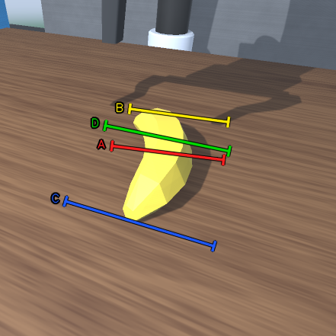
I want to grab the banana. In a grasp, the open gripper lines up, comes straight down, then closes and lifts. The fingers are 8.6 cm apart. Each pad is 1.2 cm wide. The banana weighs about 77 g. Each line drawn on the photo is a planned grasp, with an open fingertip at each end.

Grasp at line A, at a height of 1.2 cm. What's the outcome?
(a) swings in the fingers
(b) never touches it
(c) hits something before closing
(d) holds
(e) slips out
d
